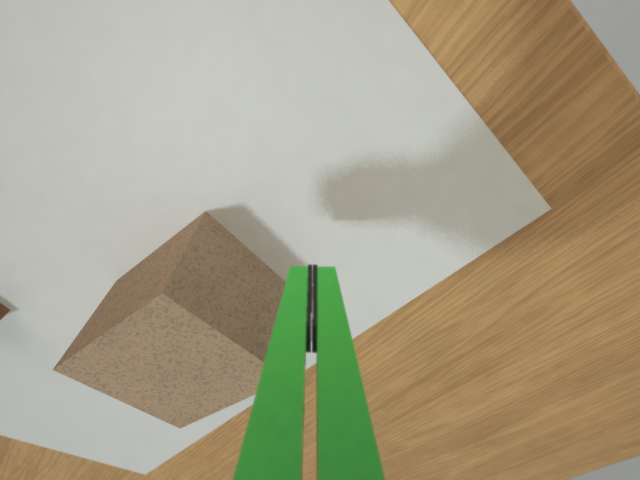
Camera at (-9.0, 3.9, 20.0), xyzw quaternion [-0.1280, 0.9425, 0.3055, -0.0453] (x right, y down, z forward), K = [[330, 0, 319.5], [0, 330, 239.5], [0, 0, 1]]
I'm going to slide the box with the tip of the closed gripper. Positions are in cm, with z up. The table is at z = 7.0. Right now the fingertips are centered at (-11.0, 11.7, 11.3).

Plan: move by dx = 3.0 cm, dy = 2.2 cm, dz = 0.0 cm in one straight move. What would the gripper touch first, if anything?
The box

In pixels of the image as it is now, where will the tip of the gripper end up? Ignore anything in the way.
(220, 303)

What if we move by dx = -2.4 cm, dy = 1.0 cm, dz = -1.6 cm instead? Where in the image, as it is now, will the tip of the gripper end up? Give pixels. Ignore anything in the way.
(360, 279)

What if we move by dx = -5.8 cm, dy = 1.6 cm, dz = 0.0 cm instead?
(438, 332)

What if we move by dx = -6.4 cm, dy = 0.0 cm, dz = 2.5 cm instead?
(500, 369)

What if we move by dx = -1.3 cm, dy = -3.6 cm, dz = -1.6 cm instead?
(376, 177)
